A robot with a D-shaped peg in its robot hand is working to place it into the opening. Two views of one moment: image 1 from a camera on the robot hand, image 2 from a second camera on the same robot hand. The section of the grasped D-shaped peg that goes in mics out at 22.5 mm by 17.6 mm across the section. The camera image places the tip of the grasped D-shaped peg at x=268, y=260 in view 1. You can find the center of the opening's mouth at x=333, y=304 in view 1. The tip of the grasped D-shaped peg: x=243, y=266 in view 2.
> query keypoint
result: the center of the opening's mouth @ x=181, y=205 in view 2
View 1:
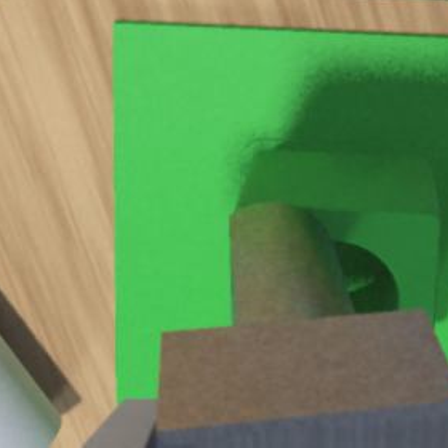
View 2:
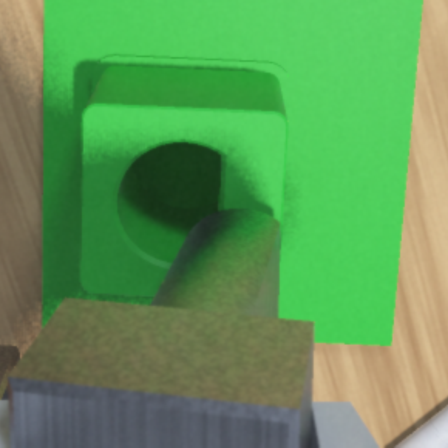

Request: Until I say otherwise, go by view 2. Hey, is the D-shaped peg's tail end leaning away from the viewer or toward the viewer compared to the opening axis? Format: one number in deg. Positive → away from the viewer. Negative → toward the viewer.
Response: -1

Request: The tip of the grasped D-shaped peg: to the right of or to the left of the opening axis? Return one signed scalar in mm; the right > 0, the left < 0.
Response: 11

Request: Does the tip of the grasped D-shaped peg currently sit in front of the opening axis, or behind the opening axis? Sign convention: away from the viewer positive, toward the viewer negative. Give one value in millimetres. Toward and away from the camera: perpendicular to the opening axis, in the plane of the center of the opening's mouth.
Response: 9

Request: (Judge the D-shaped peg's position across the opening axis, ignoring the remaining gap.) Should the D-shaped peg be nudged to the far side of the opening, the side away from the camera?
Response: No

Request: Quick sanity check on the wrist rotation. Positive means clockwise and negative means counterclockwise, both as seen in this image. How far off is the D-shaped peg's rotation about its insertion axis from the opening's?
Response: -2°

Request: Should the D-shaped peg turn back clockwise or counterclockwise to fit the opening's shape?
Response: clockwise

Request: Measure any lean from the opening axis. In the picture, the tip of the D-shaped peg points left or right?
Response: right

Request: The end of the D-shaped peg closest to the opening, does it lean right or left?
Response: It leans right.
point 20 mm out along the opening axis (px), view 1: x=329, y=370
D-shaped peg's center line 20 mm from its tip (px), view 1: x=278, y=324
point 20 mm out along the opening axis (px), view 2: x=175, y=257
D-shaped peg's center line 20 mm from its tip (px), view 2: x=223, y=323
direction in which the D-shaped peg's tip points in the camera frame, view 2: [0.18, -0.19, 0.97]
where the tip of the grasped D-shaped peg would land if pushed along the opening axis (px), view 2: x=243, y=257
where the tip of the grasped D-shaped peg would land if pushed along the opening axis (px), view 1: x=270, y=251

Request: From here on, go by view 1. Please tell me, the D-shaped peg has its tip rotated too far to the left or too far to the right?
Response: Too far to the left.

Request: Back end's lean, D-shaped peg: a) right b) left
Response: a
